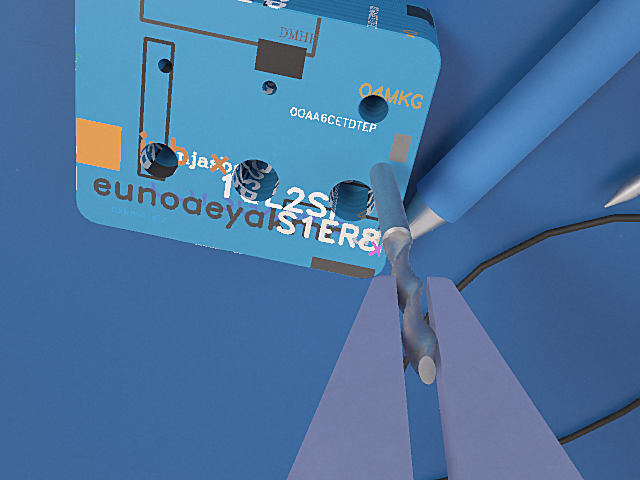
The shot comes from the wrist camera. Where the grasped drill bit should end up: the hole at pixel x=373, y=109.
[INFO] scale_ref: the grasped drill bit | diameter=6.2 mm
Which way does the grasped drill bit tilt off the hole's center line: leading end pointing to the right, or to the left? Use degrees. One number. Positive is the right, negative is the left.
-7

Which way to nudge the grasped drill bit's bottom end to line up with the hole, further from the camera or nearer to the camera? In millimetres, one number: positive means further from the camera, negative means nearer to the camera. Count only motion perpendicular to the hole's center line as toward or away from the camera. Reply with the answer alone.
-13

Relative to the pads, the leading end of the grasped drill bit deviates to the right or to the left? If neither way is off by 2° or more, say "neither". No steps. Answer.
Left

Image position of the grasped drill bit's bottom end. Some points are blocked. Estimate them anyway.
[381, 172]

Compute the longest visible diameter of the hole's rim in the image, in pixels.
30 px

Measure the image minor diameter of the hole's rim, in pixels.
28 px

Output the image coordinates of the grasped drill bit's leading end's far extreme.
[380, 181]

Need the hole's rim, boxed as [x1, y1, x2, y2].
[358, 95, 388, 123]

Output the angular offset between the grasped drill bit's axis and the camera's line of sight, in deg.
27°

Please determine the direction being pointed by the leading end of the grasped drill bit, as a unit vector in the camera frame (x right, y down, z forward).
[-0.03, -0.53, 0.85]

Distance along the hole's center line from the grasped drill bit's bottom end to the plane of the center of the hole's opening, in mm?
9 mm

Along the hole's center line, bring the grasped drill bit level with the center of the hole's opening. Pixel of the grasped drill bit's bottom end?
[382, 157]

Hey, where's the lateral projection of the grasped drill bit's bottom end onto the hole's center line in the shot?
[372, 123]
